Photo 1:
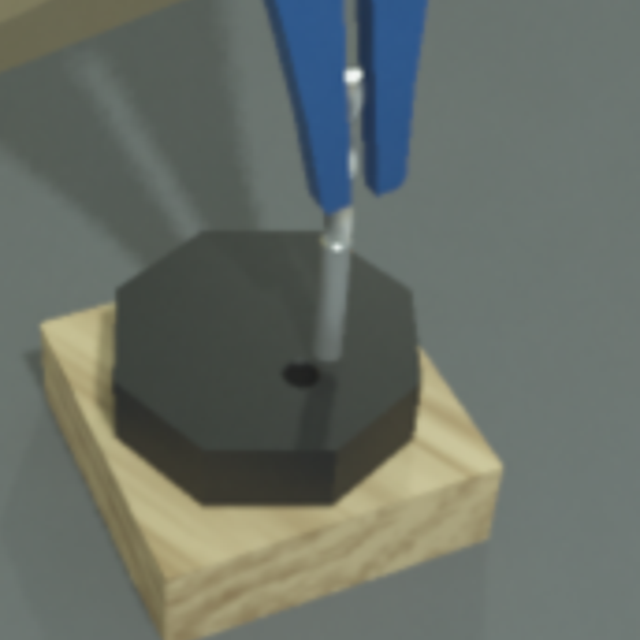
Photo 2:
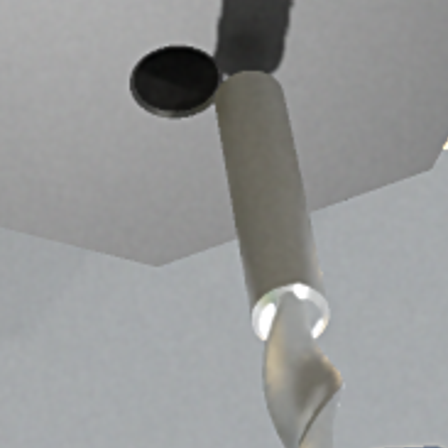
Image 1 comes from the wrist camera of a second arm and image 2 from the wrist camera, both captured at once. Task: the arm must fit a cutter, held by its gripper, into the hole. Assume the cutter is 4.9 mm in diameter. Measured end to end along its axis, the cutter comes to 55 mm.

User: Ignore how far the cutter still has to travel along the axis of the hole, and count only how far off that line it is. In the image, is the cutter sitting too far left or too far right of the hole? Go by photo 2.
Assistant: Right
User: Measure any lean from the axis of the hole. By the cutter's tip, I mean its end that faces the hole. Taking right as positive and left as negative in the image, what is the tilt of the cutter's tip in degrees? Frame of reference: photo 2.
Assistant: -3°
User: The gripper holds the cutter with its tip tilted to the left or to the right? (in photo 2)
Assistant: The tip is tilted to the left.
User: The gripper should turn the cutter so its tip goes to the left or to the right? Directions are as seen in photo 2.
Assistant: So the tip goes to the right.
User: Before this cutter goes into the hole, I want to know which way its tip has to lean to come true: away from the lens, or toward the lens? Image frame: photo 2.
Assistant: Toward the lens
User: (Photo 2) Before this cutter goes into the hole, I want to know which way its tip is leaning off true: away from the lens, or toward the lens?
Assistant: Away from the lens
